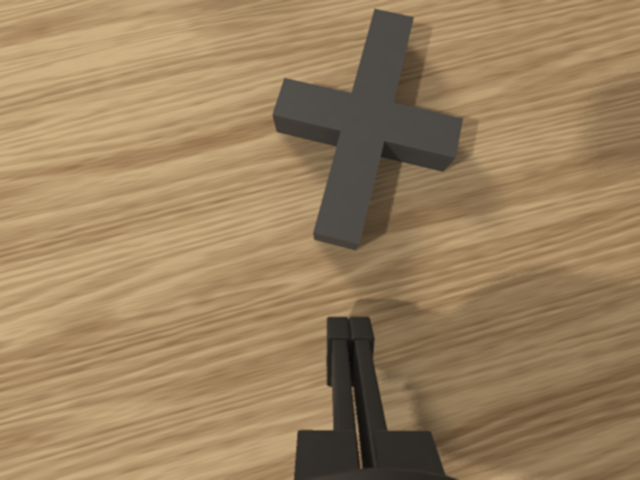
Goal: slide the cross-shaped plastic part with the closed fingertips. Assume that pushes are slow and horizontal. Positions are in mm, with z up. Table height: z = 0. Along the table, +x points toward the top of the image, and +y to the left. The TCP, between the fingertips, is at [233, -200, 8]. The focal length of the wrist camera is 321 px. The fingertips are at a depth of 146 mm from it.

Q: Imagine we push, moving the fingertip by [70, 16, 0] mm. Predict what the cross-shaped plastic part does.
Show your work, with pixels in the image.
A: The push goes from [347, 340] to [312, 194].
In the image, it goes mostly up.
The center of mass is at [365, 125].
The push's line passes left of the center of mass.
Pushing up, left of the center of mass, turns it clockwise.
Answer: It slides, and turns clockwise by about 15° (seen from above).

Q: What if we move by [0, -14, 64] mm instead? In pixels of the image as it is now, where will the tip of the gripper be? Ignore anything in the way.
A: [422, 365]
